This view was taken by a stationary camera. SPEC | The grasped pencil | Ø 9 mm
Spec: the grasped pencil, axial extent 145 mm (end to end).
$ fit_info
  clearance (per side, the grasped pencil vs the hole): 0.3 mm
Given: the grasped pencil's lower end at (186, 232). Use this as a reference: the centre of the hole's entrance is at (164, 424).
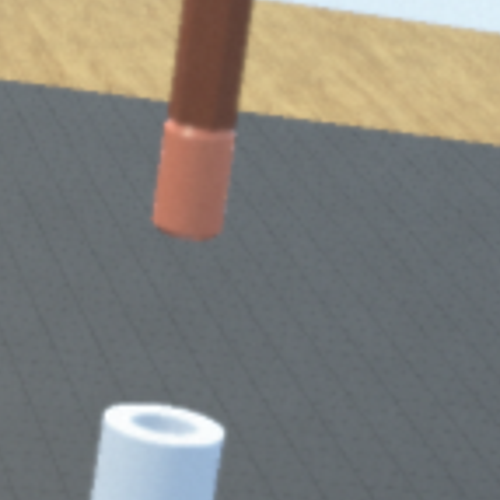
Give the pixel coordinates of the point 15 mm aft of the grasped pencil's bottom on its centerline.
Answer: (201, 119)
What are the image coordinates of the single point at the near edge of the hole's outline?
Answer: (162, 434)
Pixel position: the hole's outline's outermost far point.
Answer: (165, 414)
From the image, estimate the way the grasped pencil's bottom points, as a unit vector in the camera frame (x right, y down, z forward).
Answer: [-0.17, 0.90, 0.40]
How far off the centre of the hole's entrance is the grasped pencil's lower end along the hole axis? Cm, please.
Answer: 2.77 cm
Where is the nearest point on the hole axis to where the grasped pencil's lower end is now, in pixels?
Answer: (195, 224)
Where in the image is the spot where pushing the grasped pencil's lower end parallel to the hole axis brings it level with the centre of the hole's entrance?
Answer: (155, 434)
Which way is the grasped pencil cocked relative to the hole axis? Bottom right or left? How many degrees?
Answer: 1 degree right
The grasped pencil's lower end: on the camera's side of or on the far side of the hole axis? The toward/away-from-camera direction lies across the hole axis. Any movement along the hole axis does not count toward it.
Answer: Camera's side
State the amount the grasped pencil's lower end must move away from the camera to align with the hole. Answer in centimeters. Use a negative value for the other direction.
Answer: 0.50
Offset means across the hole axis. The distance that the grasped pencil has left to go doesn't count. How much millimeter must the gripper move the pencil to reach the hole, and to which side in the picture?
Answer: 1.0 mm to the right
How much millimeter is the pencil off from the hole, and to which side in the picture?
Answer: 1.0 mm to the left
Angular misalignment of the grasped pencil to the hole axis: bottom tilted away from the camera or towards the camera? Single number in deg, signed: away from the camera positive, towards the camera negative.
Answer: 2
